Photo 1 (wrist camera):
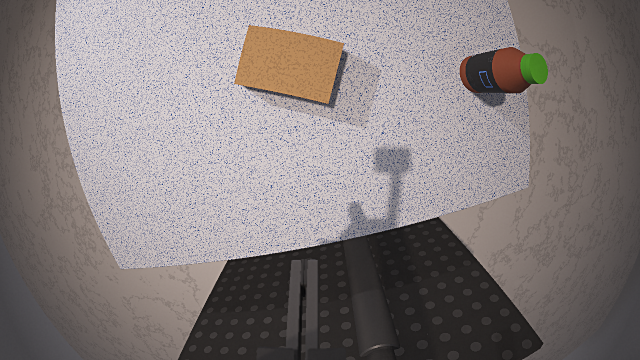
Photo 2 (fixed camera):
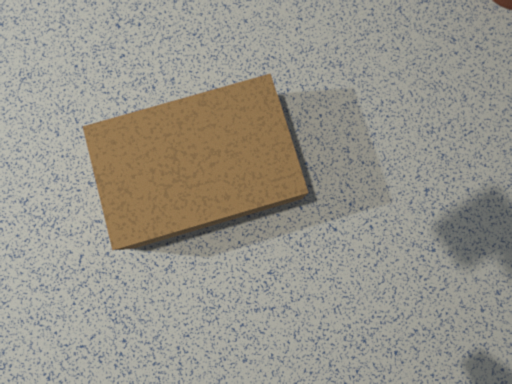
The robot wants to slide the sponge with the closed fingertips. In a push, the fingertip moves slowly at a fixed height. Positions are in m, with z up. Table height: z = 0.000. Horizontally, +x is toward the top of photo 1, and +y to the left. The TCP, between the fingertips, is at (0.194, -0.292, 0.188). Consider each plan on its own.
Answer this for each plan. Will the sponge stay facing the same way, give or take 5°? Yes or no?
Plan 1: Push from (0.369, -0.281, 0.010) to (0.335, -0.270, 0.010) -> Yes
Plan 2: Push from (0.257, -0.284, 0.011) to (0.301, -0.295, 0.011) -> No
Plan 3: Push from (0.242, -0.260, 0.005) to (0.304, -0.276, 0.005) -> No
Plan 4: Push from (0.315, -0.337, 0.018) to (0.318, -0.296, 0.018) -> Yes
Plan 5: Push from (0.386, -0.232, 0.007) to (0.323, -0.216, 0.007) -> No
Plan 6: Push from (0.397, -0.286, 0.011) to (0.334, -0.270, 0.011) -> Yes
